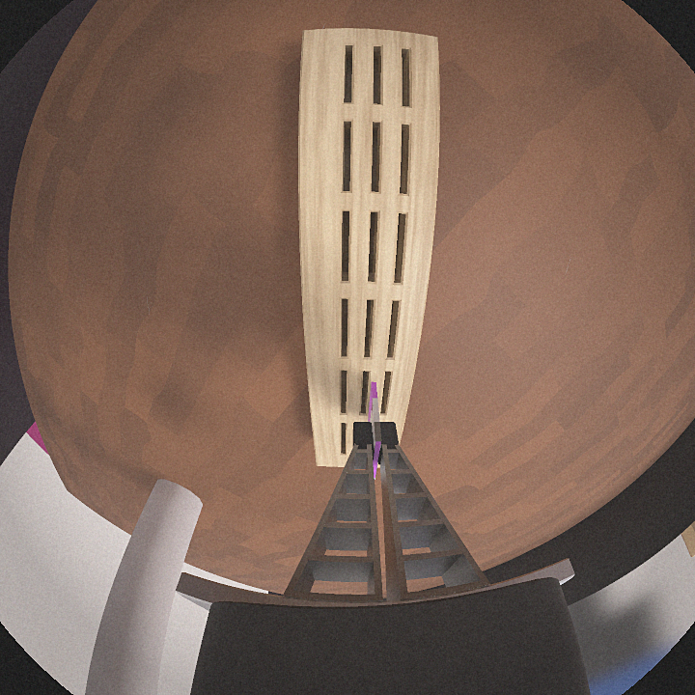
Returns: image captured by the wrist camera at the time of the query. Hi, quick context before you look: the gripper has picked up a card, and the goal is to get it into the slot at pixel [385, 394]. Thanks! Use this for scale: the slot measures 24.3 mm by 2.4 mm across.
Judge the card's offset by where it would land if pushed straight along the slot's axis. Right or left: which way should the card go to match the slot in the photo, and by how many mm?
Right, 6.5 mm

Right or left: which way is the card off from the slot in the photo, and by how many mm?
Left, 6.5 mm

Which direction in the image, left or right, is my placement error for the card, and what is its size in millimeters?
Left, 6.5 mm

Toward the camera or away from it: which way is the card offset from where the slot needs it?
Away

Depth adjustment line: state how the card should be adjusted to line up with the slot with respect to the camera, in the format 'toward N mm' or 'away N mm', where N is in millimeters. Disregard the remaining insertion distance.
toward 2.5 mm
